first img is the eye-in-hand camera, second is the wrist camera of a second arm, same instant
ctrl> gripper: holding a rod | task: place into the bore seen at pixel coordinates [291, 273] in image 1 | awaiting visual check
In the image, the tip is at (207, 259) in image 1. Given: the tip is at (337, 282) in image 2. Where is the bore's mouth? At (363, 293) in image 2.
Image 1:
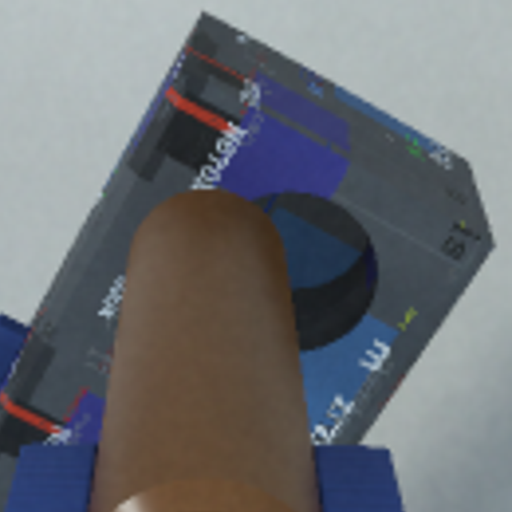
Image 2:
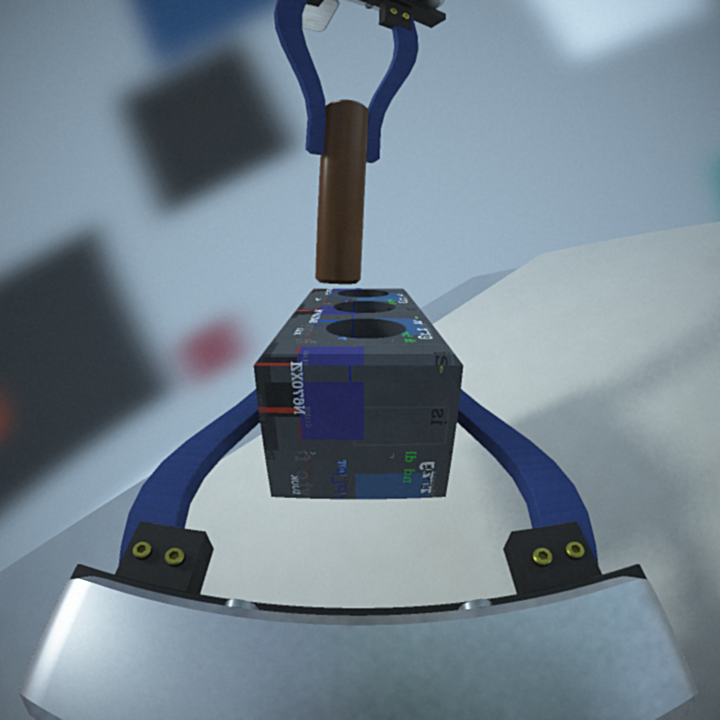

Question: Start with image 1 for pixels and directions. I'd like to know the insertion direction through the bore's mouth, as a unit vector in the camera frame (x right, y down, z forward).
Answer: [0.08, -0.49, 0.87]
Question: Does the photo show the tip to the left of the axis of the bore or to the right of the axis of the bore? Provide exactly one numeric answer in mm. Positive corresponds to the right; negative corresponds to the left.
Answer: -12
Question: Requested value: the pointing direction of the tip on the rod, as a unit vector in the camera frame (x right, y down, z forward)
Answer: [0.01, -0.47, 0.88]
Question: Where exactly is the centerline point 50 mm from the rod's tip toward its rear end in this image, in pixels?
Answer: (205, 413)
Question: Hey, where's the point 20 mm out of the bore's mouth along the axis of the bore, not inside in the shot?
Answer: (288, 330)
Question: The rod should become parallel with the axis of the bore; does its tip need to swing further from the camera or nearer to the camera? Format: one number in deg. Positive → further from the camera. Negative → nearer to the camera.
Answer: -2
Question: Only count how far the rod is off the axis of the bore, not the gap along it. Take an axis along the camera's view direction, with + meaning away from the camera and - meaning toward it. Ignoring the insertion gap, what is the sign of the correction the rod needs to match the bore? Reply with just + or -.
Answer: +
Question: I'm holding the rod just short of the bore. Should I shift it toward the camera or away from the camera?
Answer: I should shift it away from the camera.
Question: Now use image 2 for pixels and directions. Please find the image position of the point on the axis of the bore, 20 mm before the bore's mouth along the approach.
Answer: (363, 251)
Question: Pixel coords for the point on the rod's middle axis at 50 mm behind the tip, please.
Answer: (342, 177)
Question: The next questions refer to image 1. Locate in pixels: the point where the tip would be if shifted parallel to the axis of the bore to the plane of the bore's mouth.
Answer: (209, 245)
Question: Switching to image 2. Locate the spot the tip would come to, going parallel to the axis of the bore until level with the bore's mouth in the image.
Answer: (337, 293)
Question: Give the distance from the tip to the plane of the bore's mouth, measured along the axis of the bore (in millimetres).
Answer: 5 mm
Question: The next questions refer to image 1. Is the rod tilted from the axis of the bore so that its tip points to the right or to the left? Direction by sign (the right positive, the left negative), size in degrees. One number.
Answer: -4
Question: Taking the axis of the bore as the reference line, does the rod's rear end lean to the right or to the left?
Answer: right
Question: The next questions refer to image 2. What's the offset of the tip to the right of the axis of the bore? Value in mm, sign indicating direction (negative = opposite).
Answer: -12
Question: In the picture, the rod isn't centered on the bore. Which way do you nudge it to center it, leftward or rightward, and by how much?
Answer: Rightward, 12 mm
